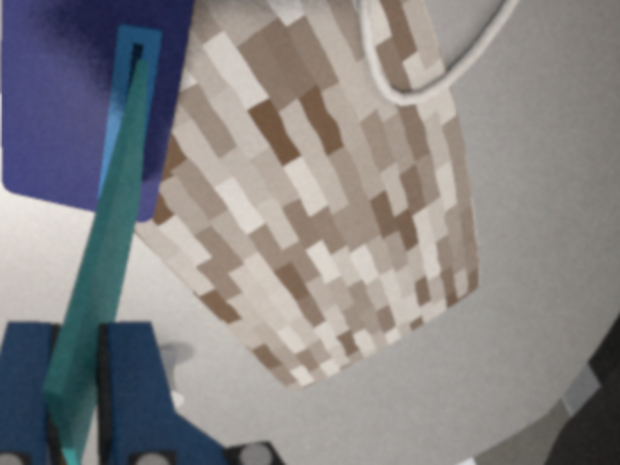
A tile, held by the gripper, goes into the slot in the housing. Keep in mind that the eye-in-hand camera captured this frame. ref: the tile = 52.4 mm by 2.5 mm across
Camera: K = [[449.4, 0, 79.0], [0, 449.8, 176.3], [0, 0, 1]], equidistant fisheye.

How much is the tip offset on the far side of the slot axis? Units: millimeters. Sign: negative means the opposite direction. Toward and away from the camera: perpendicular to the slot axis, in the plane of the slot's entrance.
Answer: -2.6
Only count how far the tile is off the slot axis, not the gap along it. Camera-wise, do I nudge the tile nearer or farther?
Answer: farther
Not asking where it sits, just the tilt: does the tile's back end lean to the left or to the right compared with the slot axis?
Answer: Right
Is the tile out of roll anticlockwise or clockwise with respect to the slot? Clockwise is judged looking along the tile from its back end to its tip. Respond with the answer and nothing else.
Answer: Anticlockwise
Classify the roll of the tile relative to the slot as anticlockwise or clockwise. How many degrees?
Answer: Anticlockwise, 5 degrees
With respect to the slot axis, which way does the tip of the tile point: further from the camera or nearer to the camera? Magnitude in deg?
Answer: Nearer, 10 degrees
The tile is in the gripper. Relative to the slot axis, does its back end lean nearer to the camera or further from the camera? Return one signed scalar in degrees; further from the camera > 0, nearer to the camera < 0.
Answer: 10
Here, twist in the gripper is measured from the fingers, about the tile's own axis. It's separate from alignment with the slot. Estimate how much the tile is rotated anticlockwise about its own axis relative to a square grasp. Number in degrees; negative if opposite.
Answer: 2
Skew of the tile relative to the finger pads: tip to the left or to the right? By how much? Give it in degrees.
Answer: Right, 13 degrees
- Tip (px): [139, 140]
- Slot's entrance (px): [127, 124]
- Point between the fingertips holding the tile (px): [79, 347]
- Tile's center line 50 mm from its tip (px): [107, 282]
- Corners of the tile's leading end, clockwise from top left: [138, 59], [147, 60], [139, 204], [132, 203]
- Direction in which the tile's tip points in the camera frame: [0.23, -0.66, 0.72]
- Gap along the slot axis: 12.5 mm
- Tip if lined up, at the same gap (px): [119, 141]
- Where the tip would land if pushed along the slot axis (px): [145, 122]
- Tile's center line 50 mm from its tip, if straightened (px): [101, 252]
